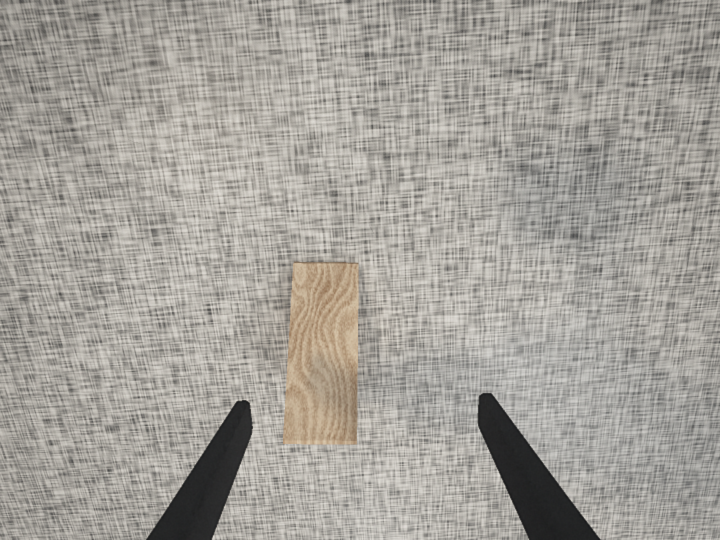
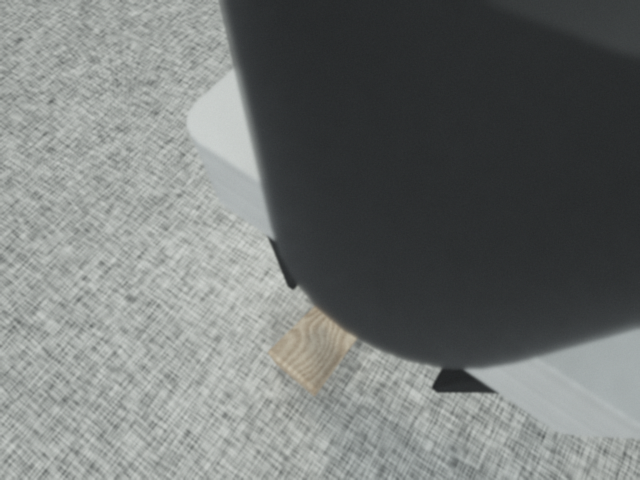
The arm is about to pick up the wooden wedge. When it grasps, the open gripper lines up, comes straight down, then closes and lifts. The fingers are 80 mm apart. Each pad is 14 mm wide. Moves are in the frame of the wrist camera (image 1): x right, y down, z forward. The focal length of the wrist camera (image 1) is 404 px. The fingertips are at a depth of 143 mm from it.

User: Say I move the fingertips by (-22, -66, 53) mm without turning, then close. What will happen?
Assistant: The fingers miss it, and close on air.

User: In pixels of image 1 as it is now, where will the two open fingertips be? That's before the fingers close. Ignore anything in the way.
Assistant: (236, 240) and (401, 235)

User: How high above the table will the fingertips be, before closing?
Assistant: 10 mm
